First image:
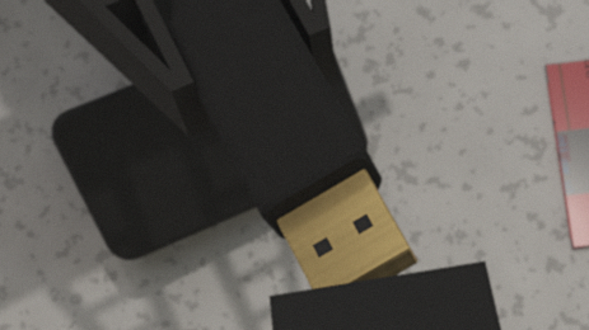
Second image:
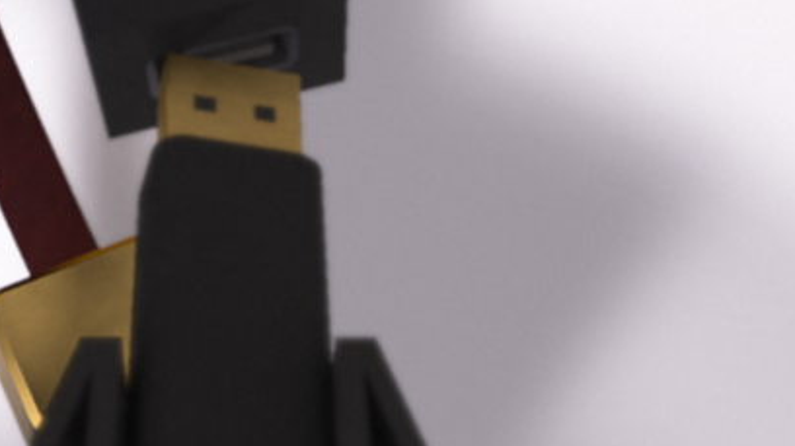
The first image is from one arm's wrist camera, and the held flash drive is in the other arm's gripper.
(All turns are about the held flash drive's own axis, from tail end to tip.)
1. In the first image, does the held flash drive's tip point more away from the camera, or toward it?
toward

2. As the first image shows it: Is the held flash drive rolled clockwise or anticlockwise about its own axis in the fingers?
anticlockwise
